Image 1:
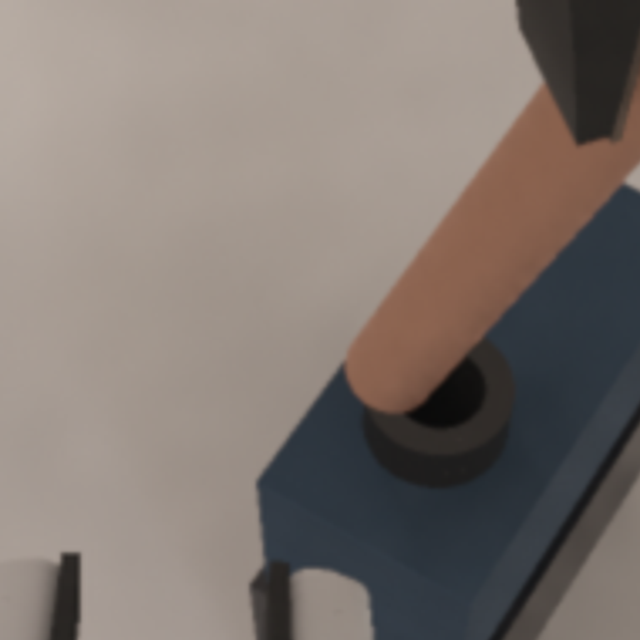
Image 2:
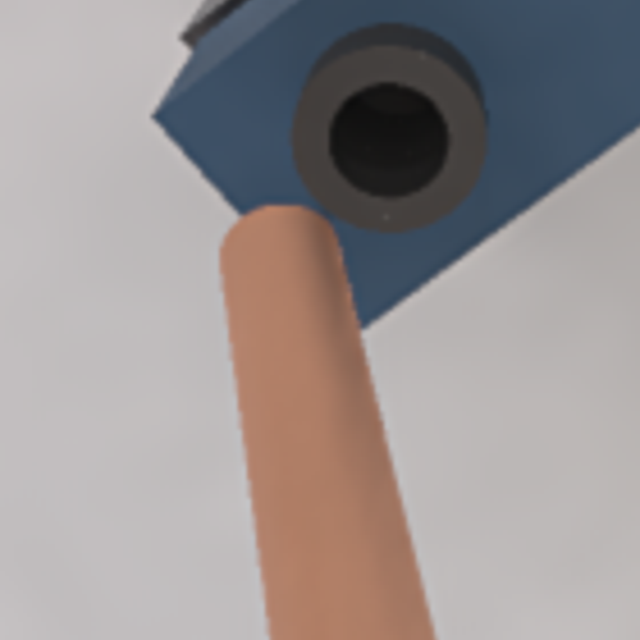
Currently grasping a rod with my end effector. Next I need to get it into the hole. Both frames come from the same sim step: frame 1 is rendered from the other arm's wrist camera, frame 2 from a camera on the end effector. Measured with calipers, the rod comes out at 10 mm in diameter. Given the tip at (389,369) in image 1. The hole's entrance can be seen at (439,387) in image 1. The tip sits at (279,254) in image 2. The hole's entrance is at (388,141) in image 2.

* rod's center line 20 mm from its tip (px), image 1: (450,295)
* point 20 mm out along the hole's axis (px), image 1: (449,294)
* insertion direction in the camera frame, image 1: [-0.02, 0.41, 0.91]
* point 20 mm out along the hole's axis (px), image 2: (378,218)
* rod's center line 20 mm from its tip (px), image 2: (309,413)
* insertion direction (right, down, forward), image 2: [0.00, -0.31, 0.95]
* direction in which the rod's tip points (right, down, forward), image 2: [-0.20, -0.51, 0.84]
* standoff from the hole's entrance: 16 mm
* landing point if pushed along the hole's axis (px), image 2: (298,188)
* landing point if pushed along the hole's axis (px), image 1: (385,441)
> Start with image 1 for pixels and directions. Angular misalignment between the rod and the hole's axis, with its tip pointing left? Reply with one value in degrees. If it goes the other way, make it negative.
16
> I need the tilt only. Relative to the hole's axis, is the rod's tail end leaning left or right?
right
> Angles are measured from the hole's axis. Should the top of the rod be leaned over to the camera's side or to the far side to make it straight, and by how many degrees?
To the far side, 8 degrees.
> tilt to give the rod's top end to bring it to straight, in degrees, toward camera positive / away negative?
-8°
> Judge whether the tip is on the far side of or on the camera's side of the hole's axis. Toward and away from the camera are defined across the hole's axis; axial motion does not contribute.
camera's side
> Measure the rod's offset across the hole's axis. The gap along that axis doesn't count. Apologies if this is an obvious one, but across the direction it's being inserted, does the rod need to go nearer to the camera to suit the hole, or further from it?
further
